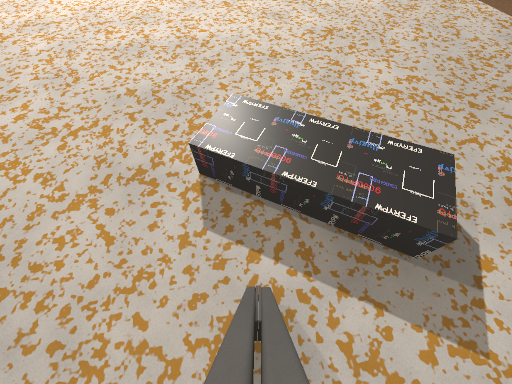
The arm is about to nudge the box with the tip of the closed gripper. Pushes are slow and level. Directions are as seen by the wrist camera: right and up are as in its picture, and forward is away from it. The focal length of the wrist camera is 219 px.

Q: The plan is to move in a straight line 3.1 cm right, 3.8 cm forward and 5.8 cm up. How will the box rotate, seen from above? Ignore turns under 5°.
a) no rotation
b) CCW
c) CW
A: a

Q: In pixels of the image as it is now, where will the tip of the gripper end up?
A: (304, 180)

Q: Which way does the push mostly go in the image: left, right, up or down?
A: up

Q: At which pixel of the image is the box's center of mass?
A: (312, 165)

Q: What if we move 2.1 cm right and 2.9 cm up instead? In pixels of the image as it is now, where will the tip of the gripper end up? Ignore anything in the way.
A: (301, 235)
